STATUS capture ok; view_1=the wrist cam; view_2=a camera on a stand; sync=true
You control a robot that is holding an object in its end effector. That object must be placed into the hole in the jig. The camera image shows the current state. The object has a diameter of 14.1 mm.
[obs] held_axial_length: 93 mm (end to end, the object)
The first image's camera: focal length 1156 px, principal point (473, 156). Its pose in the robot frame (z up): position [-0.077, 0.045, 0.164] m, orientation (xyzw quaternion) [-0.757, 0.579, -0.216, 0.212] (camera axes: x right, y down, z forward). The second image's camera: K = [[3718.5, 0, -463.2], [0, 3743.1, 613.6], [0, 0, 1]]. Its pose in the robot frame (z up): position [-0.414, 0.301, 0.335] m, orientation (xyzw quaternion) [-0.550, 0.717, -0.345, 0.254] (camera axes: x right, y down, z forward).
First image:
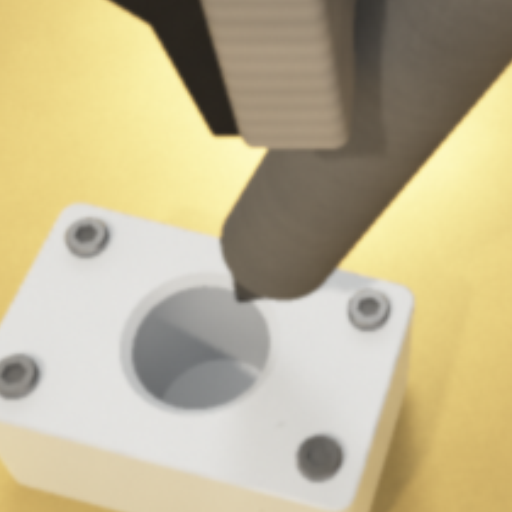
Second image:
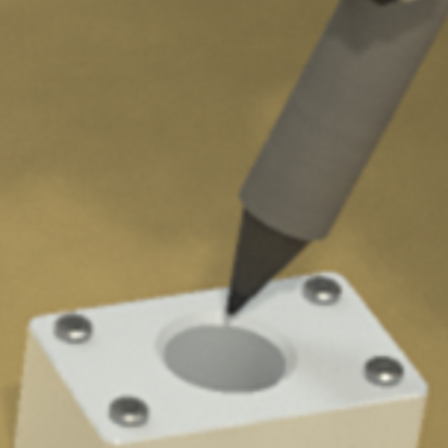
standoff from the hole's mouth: 1.7 mm
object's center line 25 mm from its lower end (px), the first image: (297, 218)
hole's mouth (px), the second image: (225, 351)
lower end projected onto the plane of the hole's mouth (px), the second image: (228, 323)
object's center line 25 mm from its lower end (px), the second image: (307, 167)
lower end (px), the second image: (229, 313)
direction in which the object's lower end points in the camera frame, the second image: [-0.35, 0.78, 0.51]
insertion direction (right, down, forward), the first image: [-0.08, 0.57, 0.82]

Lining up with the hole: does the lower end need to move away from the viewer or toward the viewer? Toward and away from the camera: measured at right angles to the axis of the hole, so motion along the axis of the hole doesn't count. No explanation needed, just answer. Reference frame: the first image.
toward

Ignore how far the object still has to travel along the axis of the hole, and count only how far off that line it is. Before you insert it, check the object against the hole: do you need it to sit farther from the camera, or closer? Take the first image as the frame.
Closer
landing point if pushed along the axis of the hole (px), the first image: (241, 304)
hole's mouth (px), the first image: (200, 341)
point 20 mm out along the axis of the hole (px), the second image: (244, 235)

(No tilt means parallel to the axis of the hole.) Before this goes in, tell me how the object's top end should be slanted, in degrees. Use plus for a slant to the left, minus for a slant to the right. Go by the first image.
+18°

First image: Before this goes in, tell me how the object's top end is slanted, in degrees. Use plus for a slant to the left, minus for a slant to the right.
-18°

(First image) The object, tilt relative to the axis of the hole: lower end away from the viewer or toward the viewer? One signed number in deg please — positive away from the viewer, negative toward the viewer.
11

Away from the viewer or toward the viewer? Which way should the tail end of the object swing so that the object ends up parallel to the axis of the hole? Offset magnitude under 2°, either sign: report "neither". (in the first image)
away
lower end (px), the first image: (240, 297)
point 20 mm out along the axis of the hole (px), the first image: (181, 264)

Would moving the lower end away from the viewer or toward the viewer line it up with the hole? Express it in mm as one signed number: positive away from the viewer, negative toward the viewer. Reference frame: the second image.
-7.2

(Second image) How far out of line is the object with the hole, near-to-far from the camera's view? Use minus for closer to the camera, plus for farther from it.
+7.2 mm

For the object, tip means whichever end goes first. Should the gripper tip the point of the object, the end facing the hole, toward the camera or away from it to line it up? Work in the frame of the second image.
Away from it

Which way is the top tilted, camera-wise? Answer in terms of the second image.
Away from the camera.
